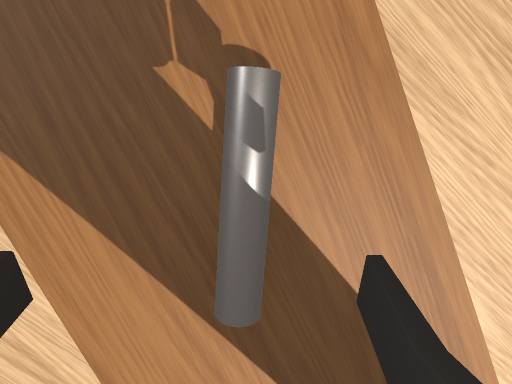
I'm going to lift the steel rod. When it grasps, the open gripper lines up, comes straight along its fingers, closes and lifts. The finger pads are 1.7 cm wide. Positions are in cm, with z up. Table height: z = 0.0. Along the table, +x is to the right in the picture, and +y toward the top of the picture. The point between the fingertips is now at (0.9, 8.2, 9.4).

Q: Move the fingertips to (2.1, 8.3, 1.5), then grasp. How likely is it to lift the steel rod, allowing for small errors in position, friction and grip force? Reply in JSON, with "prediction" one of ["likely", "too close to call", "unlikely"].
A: {"prediction": "likely"}

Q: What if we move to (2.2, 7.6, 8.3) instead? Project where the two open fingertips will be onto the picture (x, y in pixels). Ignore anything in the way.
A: (93, 275) and (389, 278)

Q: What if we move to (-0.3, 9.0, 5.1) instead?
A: (67, 208) and (297, 211)
